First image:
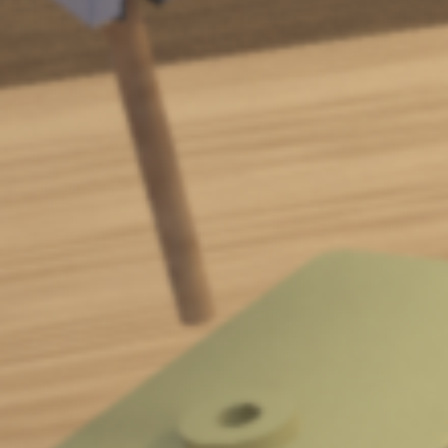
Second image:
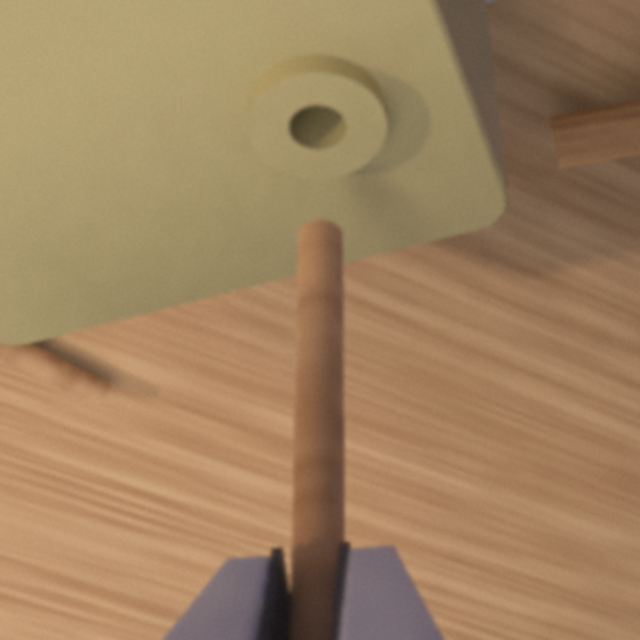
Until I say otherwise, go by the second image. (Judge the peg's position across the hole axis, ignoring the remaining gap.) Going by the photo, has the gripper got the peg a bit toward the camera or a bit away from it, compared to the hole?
A bit away from the camera, 2.5 mm.
